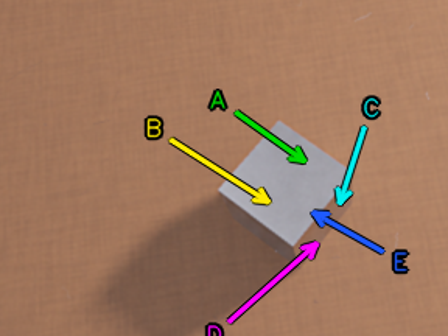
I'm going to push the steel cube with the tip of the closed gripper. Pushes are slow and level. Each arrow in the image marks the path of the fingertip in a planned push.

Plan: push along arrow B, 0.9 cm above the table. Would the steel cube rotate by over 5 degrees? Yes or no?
Yes
